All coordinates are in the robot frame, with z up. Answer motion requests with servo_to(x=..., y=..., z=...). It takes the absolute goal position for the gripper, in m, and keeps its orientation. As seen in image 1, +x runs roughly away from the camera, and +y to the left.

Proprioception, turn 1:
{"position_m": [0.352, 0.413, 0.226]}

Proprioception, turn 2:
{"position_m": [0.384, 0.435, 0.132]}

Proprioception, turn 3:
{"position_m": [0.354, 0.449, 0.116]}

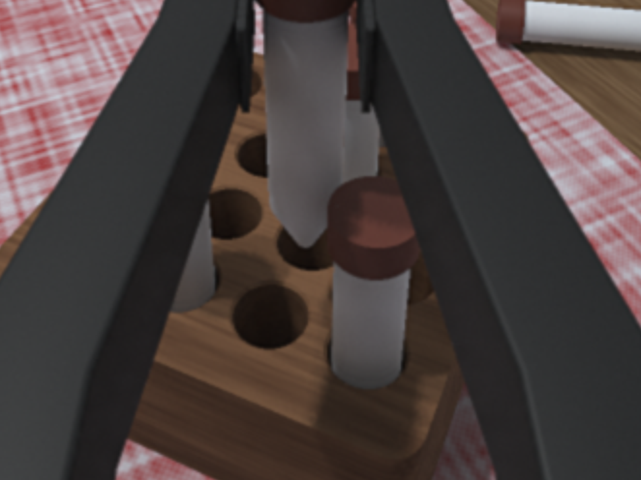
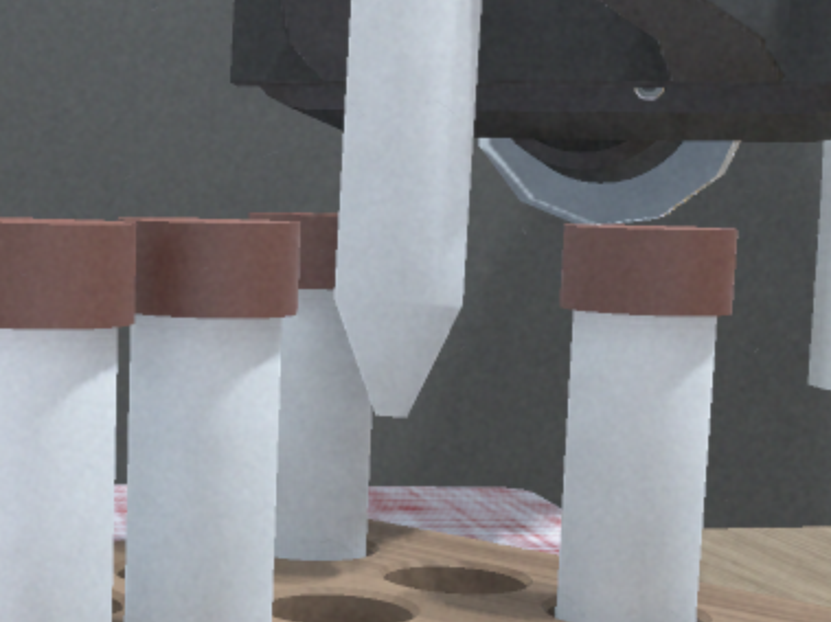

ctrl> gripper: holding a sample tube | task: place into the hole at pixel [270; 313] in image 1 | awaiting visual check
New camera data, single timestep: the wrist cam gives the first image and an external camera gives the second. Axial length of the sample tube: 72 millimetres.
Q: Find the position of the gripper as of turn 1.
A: [0.352, 0.413, 0.226]
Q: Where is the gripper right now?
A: [0.354, 0.449, 0.116]
